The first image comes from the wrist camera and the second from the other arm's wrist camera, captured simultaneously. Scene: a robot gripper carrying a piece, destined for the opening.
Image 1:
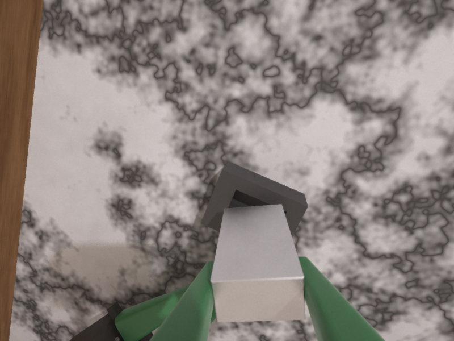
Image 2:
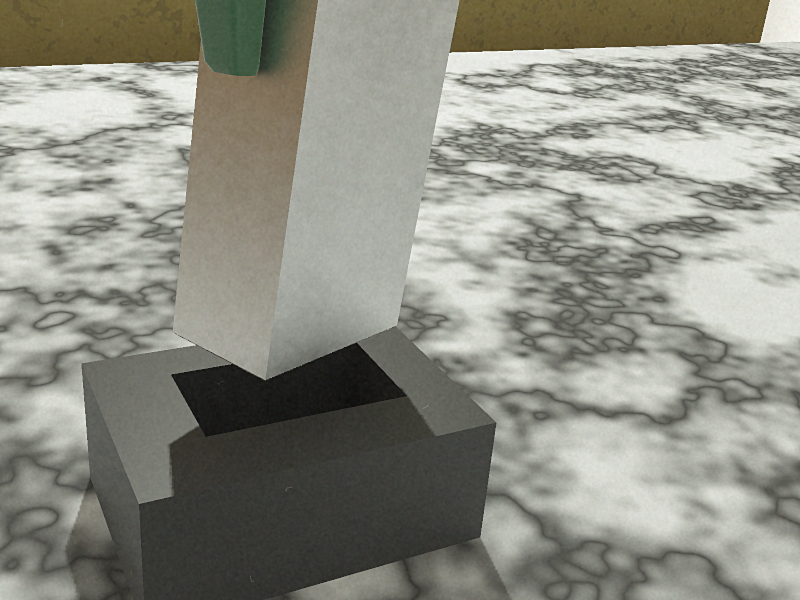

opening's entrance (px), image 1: (255, 213)
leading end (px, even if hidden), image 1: (254, 220)
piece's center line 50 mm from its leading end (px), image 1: (256, 261)
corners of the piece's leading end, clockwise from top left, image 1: (225, 208), (280, 204), (282, 232), (228, 235)
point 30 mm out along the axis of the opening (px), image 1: (251, 231)
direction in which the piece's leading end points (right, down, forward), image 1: [0.07, -0.29, 0.95]
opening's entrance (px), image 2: (288, 385)
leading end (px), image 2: (290, 331)
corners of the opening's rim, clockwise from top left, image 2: (170, 374), (357, 342), (407, 396), (205, 436)
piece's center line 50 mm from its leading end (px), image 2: (326, 92)
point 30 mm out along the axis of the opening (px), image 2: (292, 255)
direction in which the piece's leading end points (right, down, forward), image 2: [-0.18, 0.91, 0.37]
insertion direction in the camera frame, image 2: [-0.08, 0.90, 0.42]
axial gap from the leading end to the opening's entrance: 12.9 mm
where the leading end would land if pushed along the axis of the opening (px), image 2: (289, 384)
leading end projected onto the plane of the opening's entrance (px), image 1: (255, 213)

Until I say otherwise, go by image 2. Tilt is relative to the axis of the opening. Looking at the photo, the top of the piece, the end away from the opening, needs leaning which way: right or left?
left

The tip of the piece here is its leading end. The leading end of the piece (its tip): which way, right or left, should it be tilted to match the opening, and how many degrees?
Right, 6°

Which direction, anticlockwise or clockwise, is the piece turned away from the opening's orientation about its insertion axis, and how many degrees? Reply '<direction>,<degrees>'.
anticlockwise,28

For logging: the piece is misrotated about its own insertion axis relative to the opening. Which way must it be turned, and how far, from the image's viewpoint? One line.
clockwise 28 degrees

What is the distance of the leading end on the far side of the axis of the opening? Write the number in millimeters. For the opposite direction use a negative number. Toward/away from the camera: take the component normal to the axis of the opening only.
0.3

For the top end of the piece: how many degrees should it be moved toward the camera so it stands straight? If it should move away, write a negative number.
+3°

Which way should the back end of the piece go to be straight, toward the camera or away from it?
Toward the camera, by 3°.

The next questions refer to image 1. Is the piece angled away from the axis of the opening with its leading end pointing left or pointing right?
left

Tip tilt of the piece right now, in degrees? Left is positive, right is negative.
+7°

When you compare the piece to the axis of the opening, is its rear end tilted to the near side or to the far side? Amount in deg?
far side, 1°
